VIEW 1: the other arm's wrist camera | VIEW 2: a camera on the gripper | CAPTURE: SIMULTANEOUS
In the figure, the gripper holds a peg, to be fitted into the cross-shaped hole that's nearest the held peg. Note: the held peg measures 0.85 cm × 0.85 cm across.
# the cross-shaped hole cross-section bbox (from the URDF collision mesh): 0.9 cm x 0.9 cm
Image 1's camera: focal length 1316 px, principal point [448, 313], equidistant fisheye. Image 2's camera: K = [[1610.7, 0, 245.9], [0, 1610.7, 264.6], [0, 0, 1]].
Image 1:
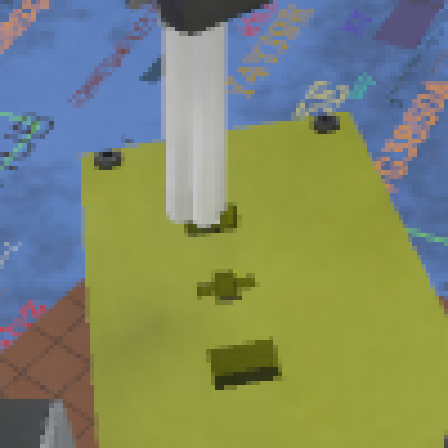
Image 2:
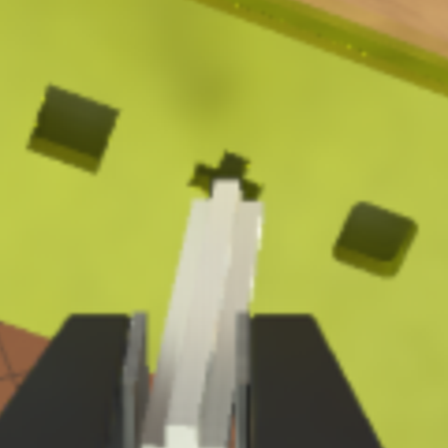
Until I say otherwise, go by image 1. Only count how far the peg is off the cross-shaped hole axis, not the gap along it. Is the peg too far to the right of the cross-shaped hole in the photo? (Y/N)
N
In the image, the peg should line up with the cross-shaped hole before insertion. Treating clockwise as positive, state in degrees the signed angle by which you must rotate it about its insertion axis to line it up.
+21°
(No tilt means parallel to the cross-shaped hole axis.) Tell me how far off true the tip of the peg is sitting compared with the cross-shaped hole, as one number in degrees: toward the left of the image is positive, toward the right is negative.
6°
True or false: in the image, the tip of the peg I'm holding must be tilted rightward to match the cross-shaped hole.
True
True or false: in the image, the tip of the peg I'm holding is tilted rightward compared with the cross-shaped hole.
False
